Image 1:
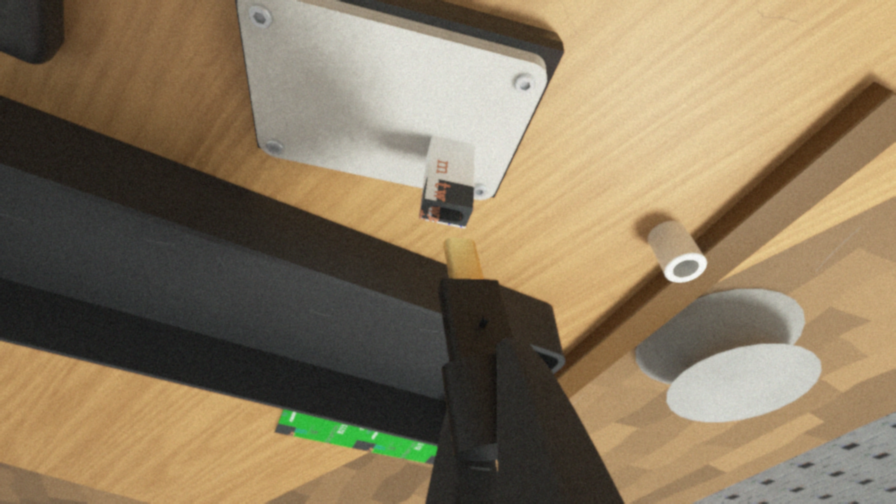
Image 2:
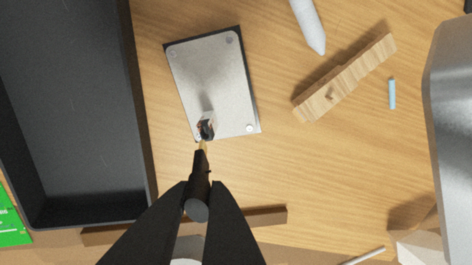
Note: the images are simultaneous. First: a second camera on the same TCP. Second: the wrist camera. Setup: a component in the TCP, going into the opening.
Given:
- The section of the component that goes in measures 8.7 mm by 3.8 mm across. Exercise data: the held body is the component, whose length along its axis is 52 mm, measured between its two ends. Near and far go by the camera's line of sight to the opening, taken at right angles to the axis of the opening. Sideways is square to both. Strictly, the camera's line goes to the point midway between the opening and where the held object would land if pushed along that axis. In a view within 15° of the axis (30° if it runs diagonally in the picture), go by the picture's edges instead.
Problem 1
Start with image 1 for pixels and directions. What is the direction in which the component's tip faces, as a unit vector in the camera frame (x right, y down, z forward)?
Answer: [-0.15, -0.76, 0.63]

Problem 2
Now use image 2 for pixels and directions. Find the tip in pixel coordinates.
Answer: (203, 144)

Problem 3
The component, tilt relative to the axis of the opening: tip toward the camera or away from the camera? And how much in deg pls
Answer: toward, 5°

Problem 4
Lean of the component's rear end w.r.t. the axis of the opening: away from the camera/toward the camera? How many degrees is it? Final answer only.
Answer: away, 5°

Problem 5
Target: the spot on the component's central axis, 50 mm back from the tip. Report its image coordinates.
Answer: (197, 207)

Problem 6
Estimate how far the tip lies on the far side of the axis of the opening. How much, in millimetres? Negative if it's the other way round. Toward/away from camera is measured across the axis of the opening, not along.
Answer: 3.3

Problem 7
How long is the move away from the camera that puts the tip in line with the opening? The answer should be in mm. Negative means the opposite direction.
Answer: -3.3

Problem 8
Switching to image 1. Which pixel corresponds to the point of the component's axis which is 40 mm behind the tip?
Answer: (490, 387)

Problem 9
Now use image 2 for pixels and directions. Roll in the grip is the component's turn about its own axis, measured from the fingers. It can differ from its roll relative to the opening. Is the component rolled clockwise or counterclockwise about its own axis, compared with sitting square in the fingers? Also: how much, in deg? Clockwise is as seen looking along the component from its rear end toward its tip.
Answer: counterclockwise, 12°

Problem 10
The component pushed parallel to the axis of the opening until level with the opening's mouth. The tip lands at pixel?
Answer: (206, 138)

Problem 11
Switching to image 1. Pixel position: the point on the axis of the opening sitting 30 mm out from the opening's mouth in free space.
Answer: (436, 312)

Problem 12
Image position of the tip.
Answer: (458, 242)

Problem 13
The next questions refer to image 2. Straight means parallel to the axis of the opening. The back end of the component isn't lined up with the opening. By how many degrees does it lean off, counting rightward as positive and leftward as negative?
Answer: +12°

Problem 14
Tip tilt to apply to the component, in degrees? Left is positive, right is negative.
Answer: -12°

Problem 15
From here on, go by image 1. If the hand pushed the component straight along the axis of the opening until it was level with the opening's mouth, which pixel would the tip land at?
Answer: (460, 217)

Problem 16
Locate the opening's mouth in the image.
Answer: (445, 214)

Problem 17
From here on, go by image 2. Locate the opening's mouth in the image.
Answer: (204, 133)

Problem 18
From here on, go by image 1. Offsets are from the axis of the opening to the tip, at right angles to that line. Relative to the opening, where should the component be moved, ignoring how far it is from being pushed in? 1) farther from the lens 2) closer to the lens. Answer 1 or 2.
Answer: 2

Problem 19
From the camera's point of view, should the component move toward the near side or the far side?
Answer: Toward the near side.

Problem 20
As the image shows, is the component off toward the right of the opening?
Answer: Yes

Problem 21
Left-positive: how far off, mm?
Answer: -4.2 mm
